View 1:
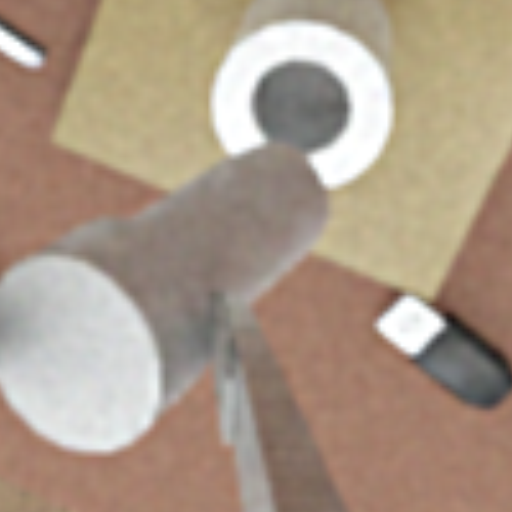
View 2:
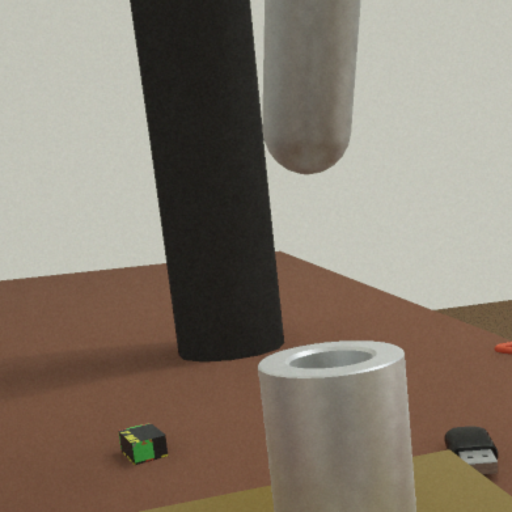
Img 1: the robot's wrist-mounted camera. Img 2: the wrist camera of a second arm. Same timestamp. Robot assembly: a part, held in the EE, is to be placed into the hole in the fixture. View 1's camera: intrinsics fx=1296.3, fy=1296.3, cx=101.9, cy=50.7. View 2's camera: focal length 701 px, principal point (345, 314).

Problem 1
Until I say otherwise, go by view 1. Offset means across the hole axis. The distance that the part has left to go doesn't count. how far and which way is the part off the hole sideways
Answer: 1.5 mm right
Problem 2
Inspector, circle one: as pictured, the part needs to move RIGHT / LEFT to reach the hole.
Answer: Left
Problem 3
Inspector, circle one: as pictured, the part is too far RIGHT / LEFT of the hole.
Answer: Right
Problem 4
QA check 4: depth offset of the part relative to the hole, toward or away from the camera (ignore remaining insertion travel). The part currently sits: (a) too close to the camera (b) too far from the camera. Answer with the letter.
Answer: a
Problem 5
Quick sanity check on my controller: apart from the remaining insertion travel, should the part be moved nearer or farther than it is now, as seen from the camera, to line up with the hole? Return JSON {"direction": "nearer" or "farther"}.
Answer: {"direction": "farther"}
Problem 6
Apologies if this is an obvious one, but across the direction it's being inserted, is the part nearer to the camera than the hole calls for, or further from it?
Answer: nearer
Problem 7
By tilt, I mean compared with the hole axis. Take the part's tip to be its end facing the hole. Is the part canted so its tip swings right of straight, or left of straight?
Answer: Right
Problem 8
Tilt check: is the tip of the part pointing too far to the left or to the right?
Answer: right
